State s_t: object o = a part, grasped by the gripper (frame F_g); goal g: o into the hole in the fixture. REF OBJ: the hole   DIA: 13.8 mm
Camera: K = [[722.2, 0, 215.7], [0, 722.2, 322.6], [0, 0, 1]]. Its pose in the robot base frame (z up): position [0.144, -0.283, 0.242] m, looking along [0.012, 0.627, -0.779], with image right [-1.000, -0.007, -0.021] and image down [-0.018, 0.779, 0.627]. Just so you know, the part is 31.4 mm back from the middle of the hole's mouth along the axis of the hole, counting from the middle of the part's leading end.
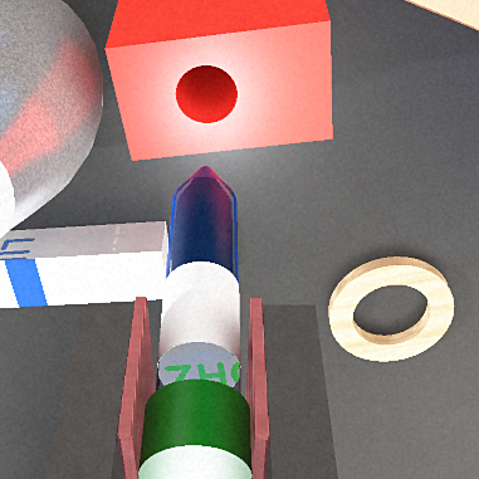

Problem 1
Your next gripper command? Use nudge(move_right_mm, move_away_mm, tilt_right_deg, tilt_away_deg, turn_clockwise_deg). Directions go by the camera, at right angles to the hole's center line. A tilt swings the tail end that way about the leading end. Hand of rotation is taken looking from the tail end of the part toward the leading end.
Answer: nudge(-0.4, 0.0, 0, 0, 0)

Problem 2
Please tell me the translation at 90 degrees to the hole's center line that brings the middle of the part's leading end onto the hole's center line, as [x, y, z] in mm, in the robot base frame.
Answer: [0.4, 0.0, 0.0]

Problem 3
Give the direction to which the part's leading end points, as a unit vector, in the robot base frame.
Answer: [0.01, -0.09, -1.00]

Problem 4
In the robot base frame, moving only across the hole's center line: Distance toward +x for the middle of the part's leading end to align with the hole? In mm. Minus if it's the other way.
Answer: 0.4
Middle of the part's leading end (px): (205, 172)
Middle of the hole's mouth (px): (206, 95)
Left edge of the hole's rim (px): (175, 93)
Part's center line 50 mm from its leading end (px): (199, 367)
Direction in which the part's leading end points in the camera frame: [0.01, -0.70, 0.72]
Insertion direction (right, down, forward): [0.01, -0.70, 0.72]
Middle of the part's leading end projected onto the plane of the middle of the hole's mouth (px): (208, 95)
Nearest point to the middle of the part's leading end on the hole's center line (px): (203, 172)
